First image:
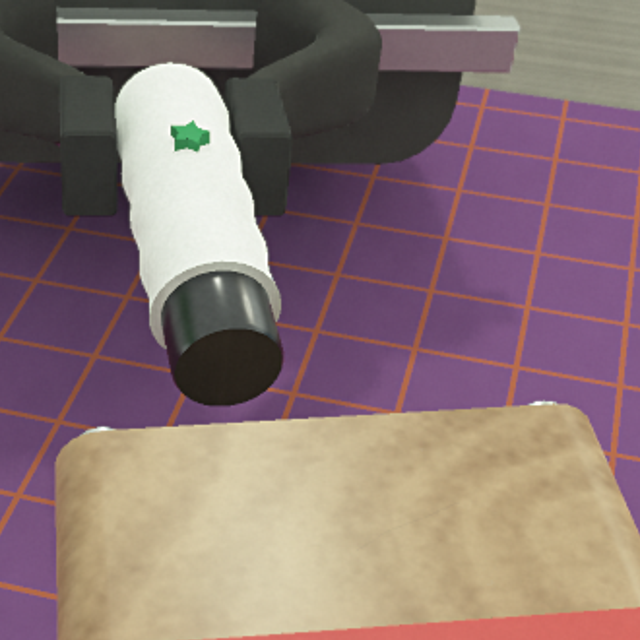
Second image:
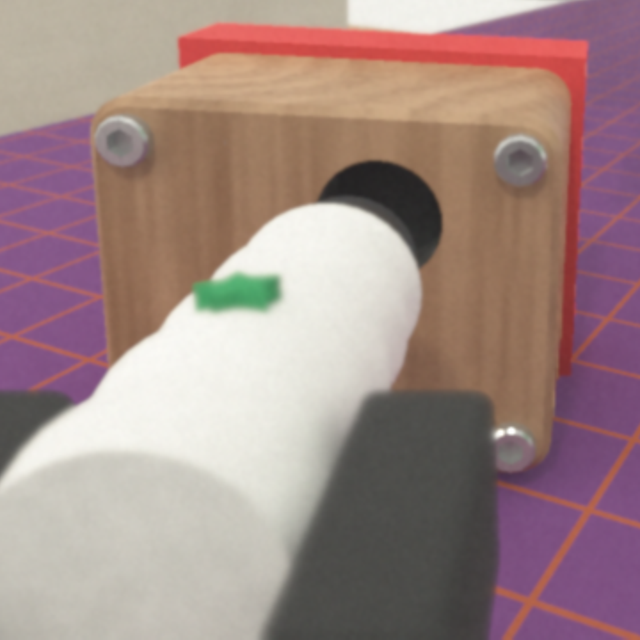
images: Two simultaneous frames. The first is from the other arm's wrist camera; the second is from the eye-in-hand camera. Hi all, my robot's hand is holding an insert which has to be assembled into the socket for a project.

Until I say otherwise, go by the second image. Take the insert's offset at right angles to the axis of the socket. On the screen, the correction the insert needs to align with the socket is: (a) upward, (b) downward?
(b) downward

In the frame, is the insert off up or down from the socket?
up

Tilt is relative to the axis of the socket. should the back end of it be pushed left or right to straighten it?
left

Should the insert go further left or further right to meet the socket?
left

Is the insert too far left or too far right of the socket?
right

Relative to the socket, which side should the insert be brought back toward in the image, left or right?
Left

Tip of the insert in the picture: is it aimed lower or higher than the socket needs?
lower

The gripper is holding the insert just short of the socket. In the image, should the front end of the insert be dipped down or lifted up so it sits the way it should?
up

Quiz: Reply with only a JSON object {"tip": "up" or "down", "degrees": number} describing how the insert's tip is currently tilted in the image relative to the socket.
{"tip": "down", "degrees": 6}
